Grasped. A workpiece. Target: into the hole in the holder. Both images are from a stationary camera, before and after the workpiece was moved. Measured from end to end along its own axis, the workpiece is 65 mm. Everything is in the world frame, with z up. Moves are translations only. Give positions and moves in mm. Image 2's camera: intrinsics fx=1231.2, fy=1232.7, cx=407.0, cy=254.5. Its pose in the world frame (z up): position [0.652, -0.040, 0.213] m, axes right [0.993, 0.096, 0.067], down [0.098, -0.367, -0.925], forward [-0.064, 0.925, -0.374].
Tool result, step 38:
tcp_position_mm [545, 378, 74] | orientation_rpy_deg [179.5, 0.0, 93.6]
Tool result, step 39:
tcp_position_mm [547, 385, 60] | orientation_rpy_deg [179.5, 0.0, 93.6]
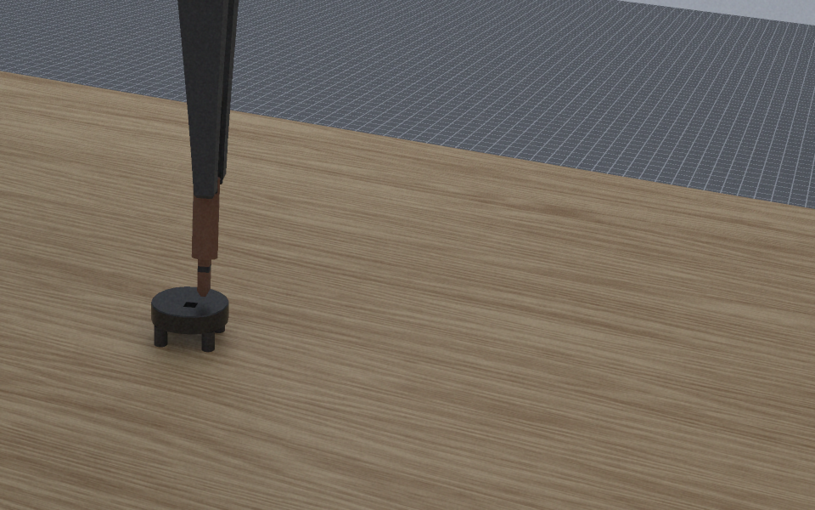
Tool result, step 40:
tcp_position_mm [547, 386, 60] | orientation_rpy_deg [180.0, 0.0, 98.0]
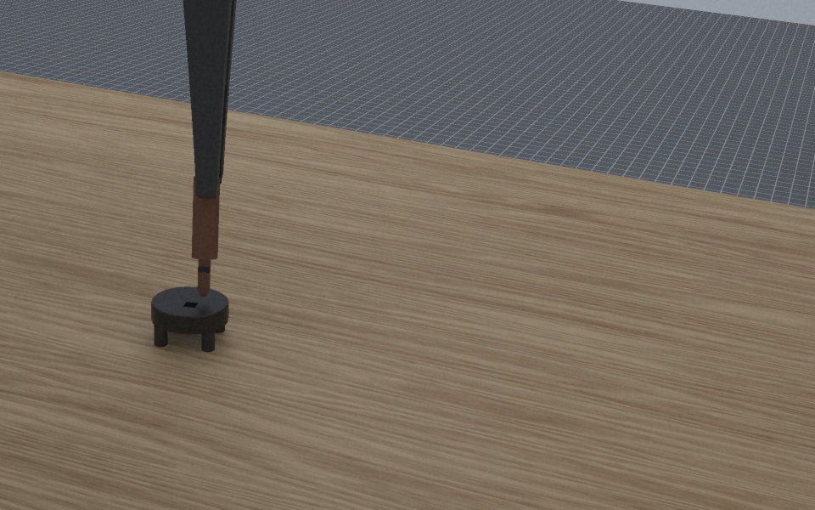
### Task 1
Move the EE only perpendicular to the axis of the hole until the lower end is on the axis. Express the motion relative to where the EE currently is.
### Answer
[-4, -3, 0]
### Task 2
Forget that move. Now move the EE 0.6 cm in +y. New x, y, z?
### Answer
[547, 392, 60]
